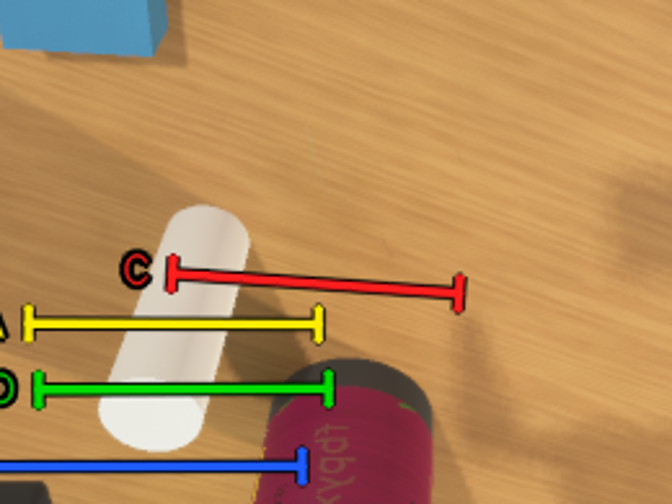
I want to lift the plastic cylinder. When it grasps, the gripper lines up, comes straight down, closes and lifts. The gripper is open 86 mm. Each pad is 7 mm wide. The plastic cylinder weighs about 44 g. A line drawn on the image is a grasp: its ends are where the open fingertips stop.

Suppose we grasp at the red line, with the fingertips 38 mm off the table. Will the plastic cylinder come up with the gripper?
No.
